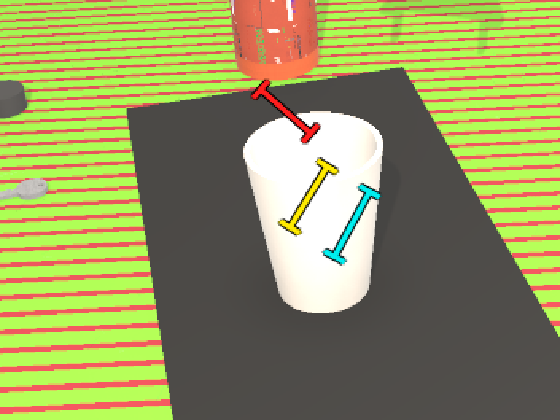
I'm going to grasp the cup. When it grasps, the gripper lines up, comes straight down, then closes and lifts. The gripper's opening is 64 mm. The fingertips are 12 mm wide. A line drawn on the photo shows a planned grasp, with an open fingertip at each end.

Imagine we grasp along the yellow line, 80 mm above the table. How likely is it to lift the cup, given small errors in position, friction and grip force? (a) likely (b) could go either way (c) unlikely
a
